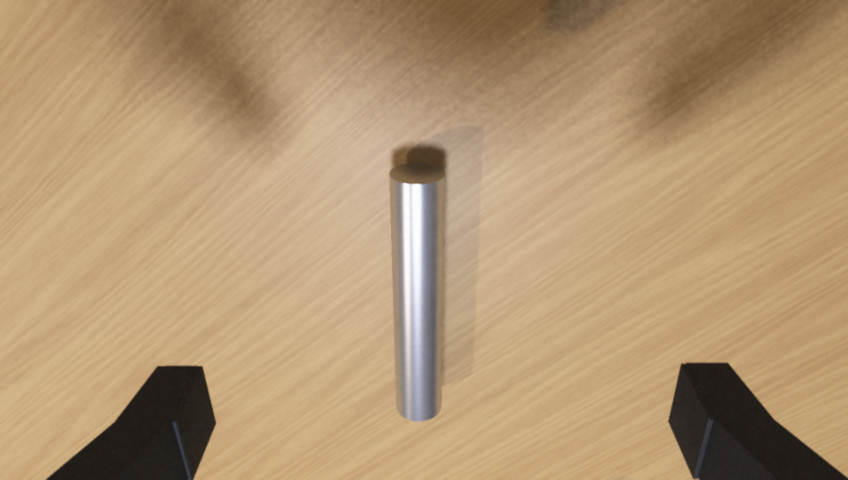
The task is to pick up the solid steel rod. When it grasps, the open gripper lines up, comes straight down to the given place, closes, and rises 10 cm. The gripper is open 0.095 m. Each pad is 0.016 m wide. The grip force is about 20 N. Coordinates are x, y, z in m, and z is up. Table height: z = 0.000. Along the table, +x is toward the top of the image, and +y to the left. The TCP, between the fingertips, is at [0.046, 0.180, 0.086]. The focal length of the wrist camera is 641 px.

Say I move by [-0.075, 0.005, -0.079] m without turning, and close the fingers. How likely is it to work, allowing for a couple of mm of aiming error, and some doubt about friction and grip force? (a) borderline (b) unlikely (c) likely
c

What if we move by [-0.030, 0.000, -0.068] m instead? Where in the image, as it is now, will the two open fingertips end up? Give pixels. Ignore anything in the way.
[289, 320] and [586, 318]

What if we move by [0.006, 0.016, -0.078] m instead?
[232, 204] and [540, 200]

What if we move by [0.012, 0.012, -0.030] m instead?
[188, 267] and [589, 263]

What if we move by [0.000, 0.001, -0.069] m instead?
[278, 236] and [596, 232]
